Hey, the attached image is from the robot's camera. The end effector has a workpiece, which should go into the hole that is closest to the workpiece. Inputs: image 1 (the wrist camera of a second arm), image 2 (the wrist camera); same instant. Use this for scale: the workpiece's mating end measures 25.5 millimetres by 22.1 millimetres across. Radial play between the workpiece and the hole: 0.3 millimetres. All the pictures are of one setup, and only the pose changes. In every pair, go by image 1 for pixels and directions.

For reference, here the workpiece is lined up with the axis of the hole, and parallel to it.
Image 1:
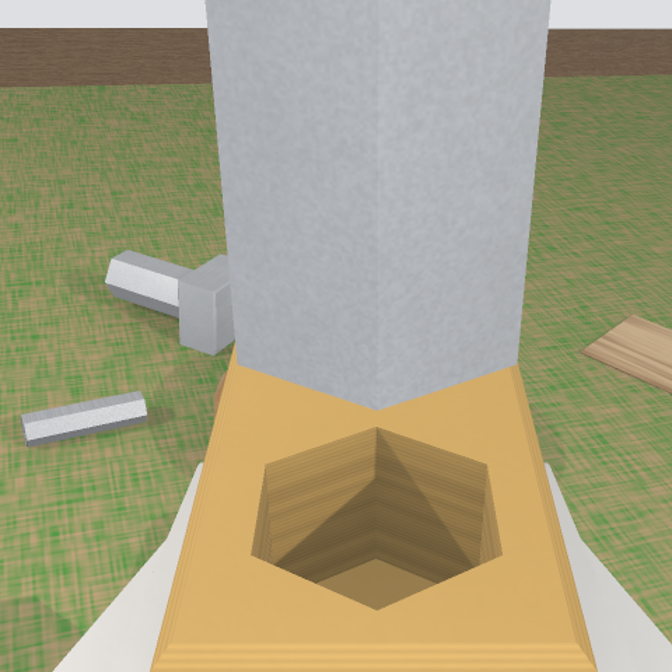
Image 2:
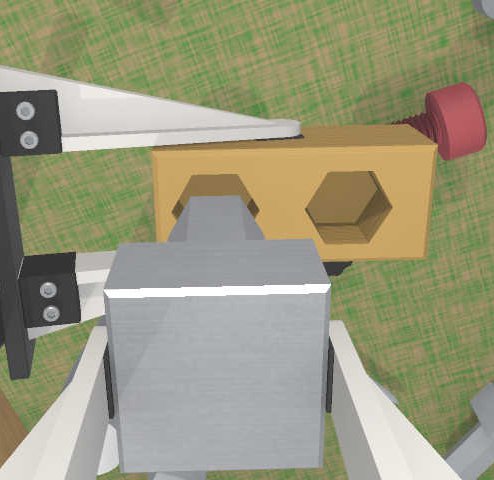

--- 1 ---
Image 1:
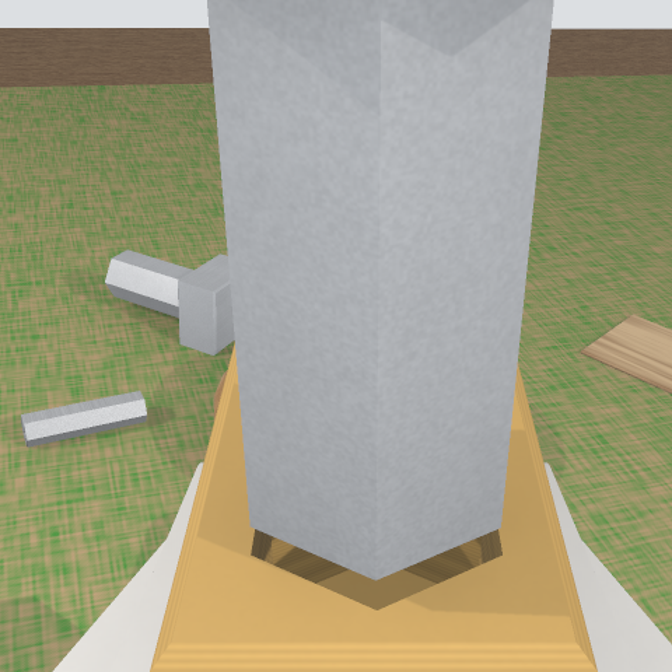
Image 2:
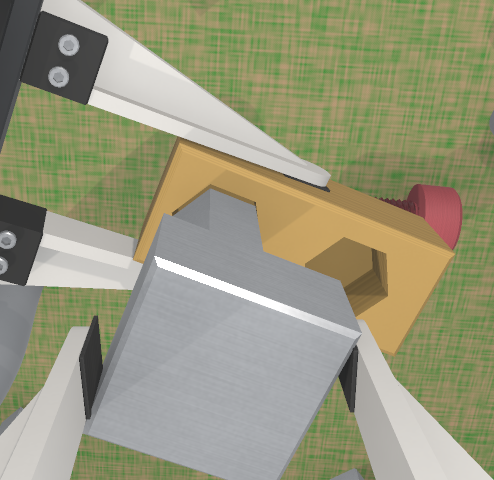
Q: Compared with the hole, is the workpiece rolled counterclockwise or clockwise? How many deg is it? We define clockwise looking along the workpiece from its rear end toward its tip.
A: 0°

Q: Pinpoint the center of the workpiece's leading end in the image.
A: (375, 480)

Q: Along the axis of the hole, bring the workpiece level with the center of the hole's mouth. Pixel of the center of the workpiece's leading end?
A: (375, 507)

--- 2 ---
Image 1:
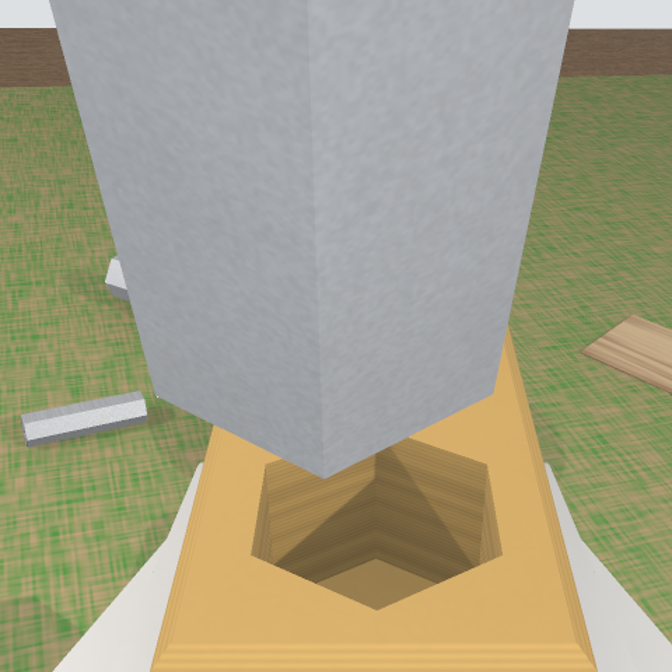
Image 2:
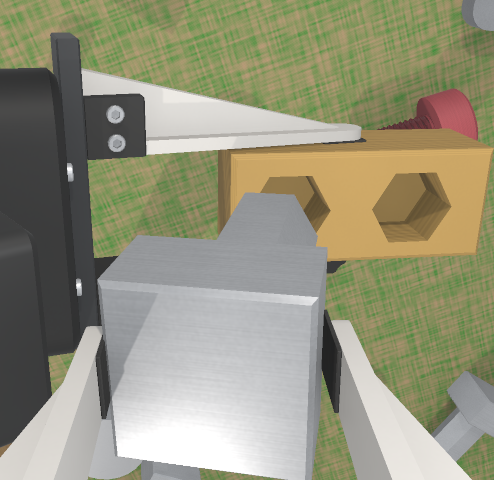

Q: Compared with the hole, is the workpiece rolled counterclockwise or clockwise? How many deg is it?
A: counterclockwise, 2°

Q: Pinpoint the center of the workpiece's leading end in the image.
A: (326, 321)

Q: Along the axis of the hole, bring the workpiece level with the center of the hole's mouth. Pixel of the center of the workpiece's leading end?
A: (334, 599)

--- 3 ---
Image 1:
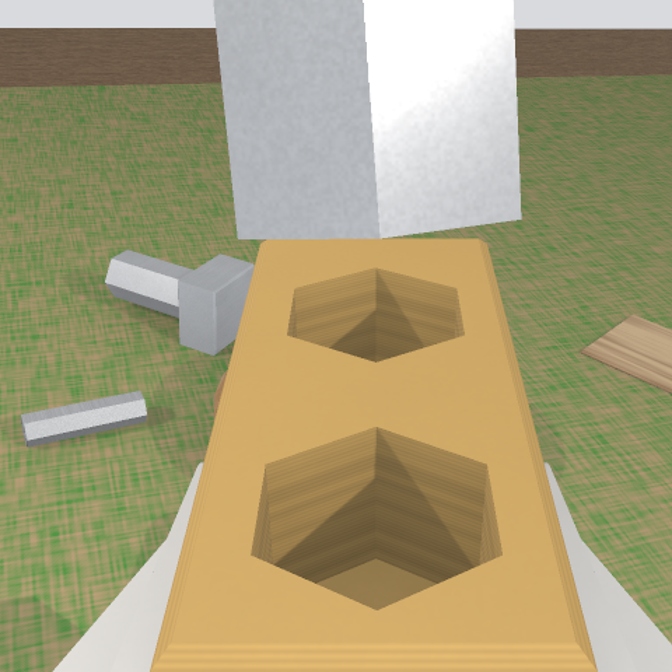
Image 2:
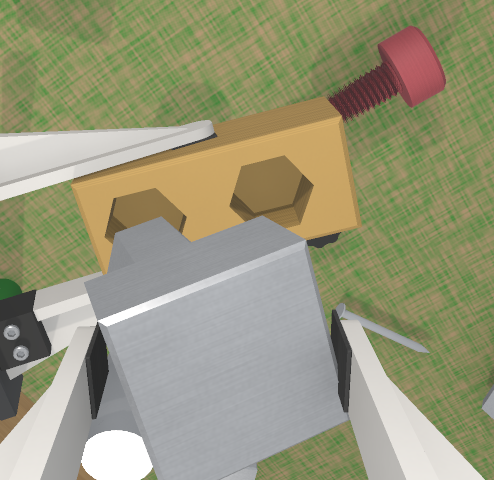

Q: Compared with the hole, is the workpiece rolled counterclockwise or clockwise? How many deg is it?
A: counterclockwise, 1°

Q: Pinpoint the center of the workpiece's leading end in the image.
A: (378, 222)

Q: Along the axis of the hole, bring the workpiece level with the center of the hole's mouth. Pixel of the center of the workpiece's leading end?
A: (377, 480)
